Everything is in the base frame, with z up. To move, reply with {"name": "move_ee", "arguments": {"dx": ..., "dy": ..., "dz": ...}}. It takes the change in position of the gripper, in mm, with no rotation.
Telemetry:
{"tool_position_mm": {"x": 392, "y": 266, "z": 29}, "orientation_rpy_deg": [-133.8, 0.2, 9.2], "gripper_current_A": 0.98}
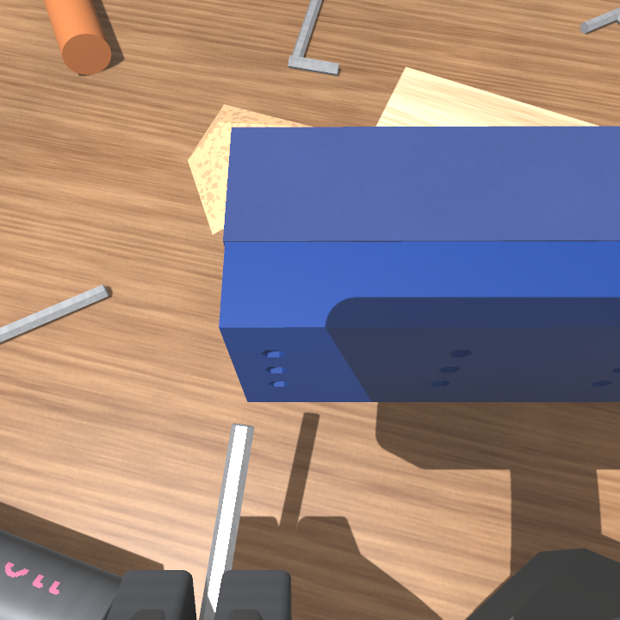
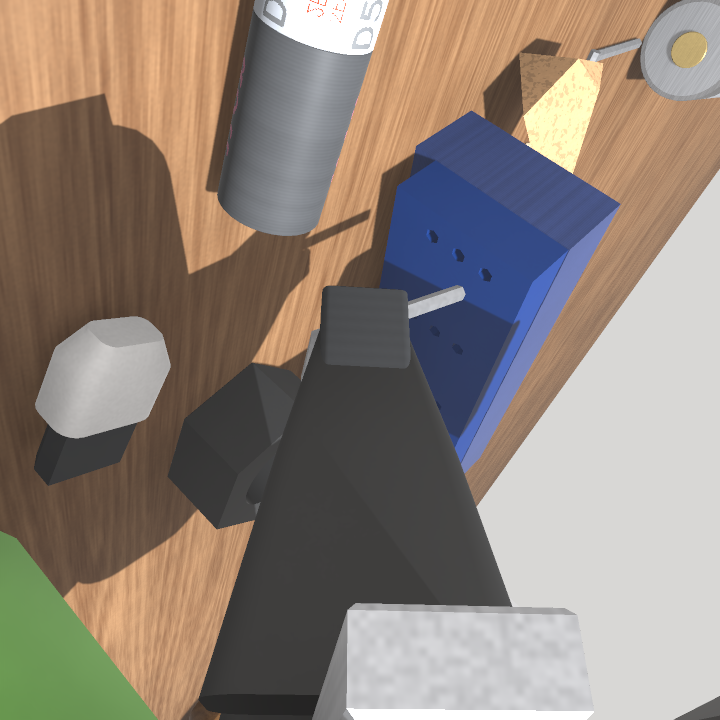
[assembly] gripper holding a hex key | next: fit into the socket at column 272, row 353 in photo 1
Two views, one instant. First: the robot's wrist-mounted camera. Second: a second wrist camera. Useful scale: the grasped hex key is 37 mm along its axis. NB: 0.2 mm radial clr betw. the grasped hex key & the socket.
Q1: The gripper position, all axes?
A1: {"x": 392, "y": 266, "z": 29}
